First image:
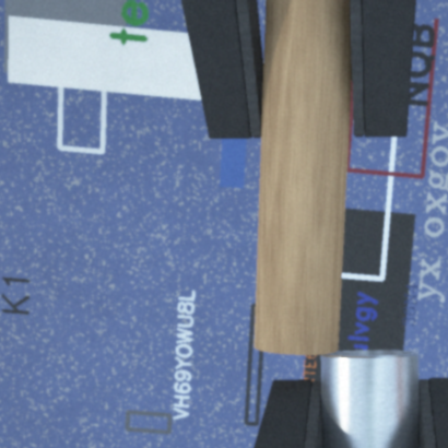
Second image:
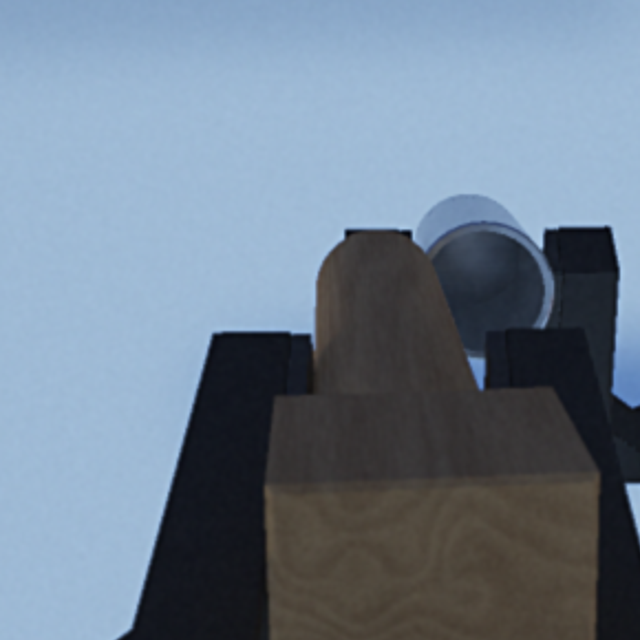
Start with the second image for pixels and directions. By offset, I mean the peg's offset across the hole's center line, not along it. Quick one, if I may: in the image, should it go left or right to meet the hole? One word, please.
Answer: right
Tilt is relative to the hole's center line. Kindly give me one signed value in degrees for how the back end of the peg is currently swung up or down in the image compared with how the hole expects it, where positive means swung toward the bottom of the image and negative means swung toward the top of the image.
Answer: +5°
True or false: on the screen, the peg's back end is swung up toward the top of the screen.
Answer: False
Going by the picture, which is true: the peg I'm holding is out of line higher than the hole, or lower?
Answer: higher
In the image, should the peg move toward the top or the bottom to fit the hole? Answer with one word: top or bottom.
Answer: bottom
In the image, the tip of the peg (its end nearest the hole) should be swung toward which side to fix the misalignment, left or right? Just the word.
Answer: right
